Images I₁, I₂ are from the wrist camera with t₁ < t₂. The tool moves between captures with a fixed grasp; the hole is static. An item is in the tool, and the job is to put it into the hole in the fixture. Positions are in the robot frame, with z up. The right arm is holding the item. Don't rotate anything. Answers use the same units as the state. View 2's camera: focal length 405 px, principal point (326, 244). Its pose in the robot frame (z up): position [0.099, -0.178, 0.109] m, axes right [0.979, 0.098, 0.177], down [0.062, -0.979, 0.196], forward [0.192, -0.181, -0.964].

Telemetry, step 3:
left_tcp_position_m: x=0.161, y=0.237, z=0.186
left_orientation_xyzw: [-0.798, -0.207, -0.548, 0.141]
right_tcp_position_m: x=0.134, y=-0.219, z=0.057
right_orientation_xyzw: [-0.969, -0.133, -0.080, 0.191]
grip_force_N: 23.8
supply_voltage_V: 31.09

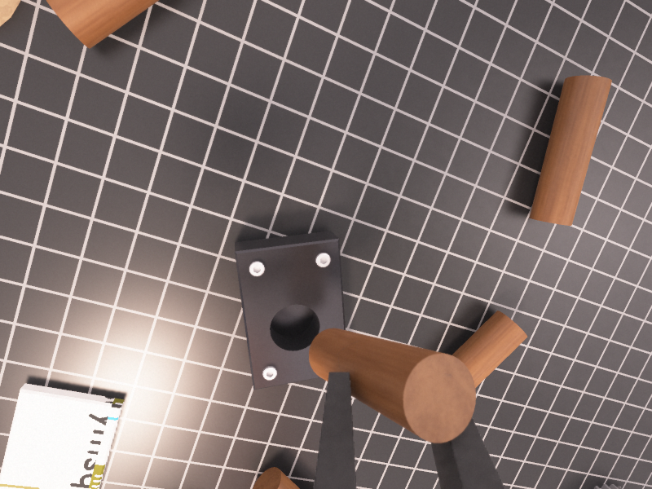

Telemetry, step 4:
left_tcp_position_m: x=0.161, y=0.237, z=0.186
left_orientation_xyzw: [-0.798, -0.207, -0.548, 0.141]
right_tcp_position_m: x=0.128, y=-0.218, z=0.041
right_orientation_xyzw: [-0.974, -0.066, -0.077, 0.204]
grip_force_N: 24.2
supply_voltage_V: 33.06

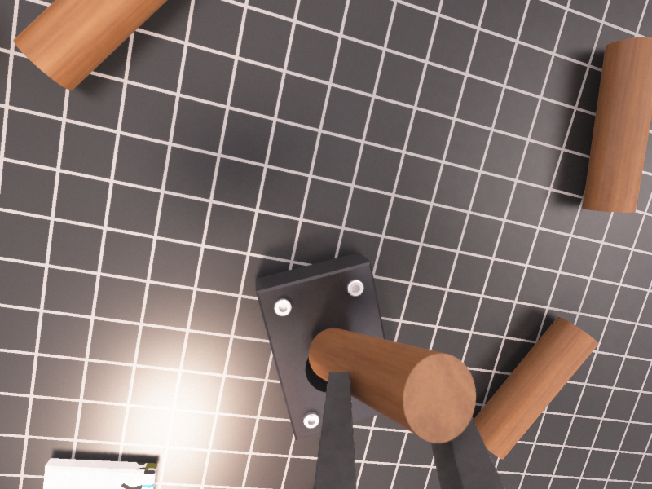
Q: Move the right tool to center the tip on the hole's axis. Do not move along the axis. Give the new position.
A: x=0.129, y=-0.223, z=0.041
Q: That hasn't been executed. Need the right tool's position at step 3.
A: x=0.134, y=-0.219, z=0.057
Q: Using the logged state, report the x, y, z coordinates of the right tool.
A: x=0.128, y=-0.218, z=0.041
